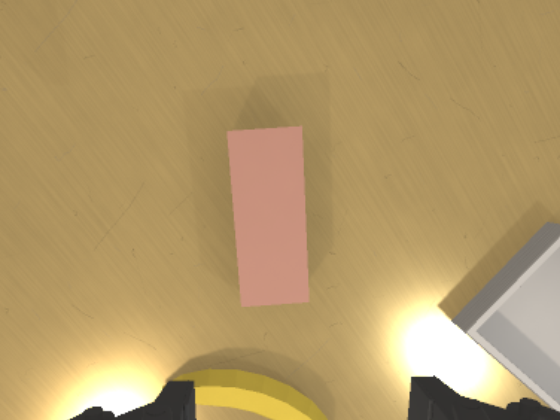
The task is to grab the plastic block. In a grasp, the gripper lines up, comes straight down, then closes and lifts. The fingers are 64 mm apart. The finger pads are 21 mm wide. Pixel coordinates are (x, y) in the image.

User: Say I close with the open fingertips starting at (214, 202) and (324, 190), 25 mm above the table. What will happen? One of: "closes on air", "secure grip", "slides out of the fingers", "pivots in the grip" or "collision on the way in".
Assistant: secure grip
